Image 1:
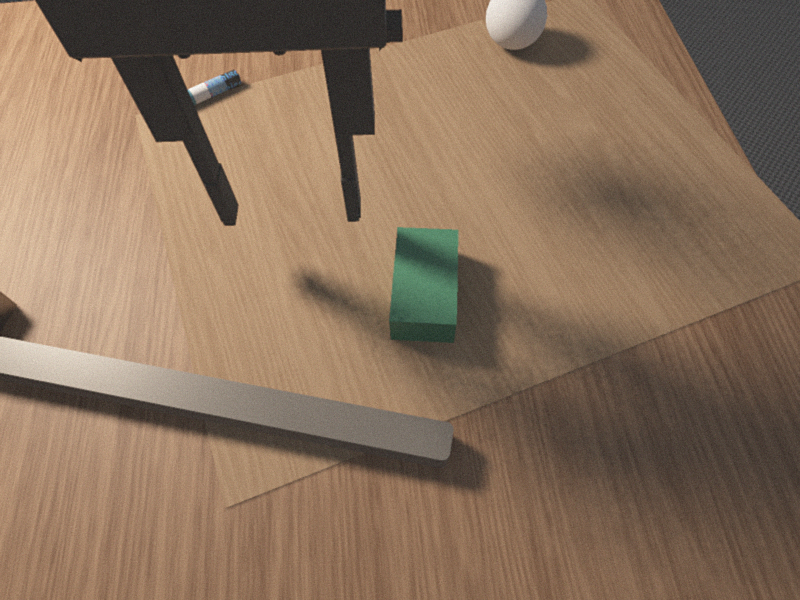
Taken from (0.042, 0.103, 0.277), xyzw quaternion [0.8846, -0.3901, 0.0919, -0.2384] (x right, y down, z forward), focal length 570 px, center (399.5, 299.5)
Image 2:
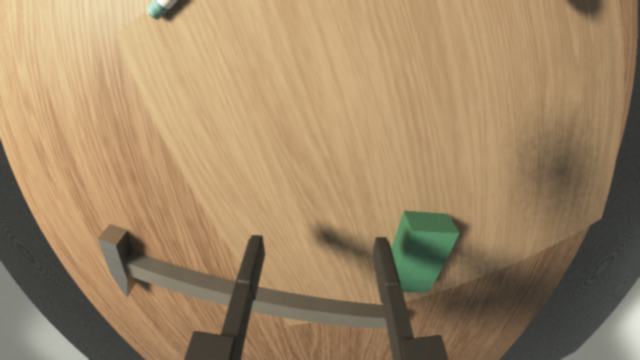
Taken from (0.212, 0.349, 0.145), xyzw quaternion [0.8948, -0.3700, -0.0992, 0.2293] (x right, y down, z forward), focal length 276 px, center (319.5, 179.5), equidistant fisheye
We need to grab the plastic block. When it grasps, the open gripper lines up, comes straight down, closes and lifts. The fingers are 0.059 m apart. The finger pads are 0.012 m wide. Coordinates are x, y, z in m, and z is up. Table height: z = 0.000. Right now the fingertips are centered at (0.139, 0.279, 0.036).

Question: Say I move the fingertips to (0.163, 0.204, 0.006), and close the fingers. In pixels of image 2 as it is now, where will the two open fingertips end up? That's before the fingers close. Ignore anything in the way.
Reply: (376, 254) and (451, 250)

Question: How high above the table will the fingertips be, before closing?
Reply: 0.006 m

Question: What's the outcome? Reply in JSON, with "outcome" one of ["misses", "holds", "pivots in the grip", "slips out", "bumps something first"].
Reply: {"outcome": "holds"}

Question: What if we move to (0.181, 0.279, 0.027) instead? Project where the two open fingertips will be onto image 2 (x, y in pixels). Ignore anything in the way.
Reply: (319, 189) and (430, 191)

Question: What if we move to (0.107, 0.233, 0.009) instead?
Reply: (292, 275) and (372, 275)

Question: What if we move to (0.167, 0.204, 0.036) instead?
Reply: (388, 283) and (470, 276)

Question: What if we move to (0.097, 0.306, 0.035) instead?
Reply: (189, 253) and (284, 260)

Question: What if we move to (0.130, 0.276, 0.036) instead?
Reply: (257, 255) and (363, 257)

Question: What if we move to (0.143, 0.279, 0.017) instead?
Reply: (273, 220) and (373, 221)

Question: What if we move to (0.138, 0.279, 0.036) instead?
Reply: (263, 246) and (371, 248)
